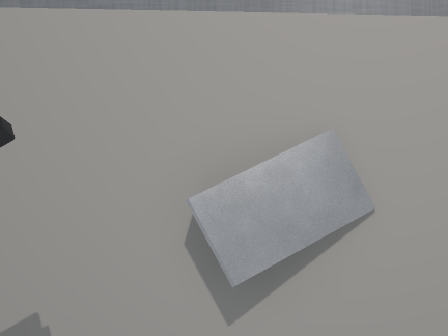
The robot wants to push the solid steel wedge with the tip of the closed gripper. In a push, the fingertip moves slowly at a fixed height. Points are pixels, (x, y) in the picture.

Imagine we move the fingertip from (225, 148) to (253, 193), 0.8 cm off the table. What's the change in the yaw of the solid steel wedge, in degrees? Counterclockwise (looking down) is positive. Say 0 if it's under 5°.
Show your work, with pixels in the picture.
In the picture, it goes mostly down.
The center of mass is at (265, 215).
The push's line passes through the center of mass.
Pushing down, through the center of mass, slides it with almost no turn.
Answer: 0
